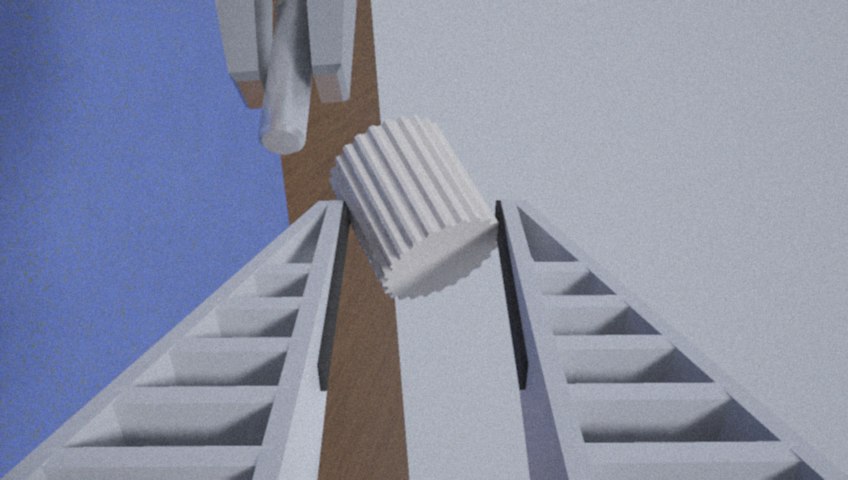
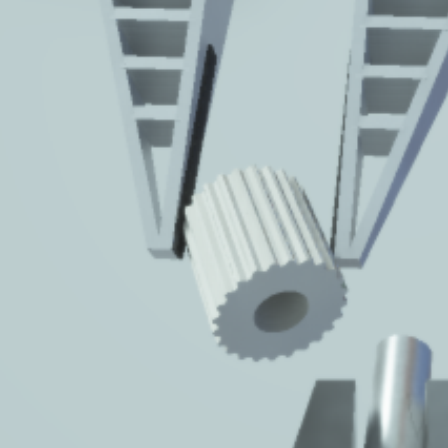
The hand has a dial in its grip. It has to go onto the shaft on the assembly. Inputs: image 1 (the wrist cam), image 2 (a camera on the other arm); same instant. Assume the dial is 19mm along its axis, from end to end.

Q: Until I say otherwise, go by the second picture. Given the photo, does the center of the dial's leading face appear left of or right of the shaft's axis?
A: Left
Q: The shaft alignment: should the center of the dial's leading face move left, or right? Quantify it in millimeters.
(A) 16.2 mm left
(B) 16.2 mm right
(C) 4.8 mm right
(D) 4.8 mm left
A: B
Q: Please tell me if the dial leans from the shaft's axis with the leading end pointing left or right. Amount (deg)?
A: 24.8° right
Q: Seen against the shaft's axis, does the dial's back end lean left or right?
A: Left
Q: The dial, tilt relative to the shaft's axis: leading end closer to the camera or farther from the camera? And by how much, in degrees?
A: 6.0° closer
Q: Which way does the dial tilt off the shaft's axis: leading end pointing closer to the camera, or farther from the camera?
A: Closer
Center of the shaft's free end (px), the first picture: [281, 142]
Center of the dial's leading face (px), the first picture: [386, 160]
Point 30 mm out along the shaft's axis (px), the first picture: [257, 319]
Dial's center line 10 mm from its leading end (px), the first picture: [415, 210]
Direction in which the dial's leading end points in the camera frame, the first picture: [-0.44, -0.77, 0.46]
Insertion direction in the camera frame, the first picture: [-0.01, -0.84, 0.55]
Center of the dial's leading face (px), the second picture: [281, 312]
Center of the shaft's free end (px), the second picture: [404, 348]
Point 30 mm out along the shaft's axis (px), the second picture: [419, 180]
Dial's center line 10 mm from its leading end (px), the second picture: [261, 259]
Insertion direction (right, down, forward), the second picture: [-0.09, 0.62, -0.78]
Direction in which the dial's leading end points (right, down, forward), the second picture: [0.35, 0.55, -0.76]
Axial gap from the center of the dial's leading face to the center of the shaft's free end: 4.1 mm
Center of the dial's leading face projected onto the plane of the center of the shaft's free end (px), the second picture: [276, 337]
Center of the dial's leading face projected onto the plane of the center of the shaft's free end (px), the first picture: [387, 139]
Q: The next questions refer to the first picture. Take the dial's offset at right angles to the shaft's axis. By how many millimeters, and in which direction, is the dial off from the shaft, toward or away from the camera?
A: 3.2 mm toward the camera
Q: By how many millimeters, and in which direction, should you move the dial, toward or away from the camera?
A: 3.2 mm away from the camera
